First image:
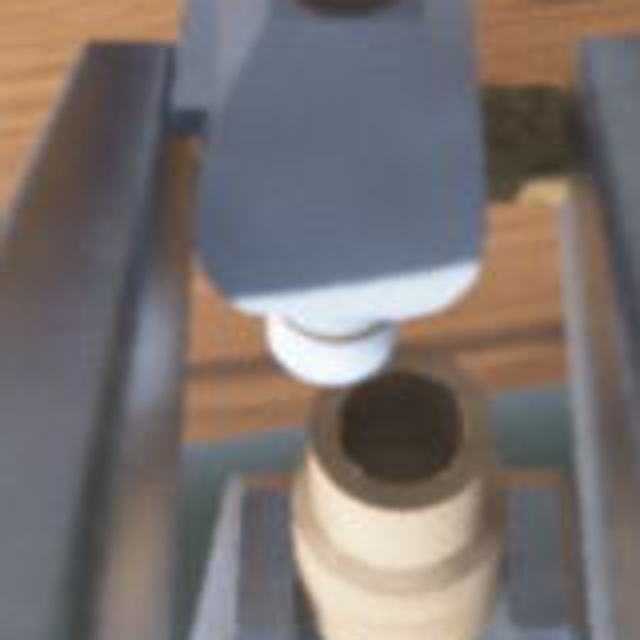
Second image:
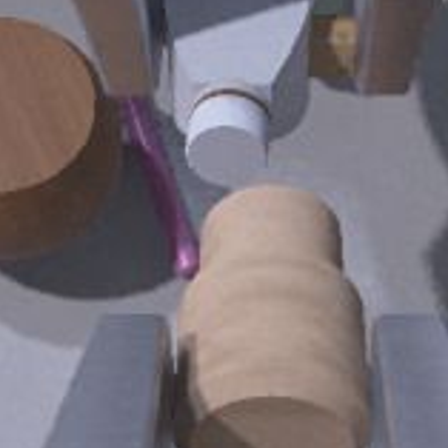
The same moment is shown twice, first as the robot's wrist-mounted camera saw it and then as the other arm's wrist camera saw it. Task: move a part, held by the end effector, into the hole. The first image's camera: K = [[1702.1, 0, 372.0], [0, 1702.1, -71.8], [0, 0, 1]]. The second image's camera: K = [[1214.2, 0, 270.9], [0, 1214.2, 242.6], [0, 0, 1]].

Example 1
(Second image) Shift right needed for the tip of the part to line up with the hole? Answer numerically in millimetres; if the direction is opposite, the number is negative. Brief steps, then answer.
Tip at (226, 156), hole at (271, 238)
Gap along the axis ≈ 12.0 mm
Pushed straight in, it lands at (223, 239)
Its miss has a component of 47.9 px left
Scale that way ≈ 10.67 px/mm
Offset = 47.9 / 10.67 = 4.5 mm
Answer: 4.5
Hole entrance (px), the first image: (400, 425)
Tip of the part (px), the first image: (333, 329)
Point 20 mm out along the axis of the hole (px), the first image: (402, 260)
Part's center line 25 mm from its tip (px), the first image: (342, 78)
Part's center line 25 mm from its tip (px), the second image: (242, 18)
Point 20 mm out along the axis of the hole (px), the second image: (271, 106)
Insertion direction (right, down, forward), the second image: [0.00, 0.70, -0.72]
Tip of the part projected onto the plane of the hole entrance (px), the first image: (337, 423)
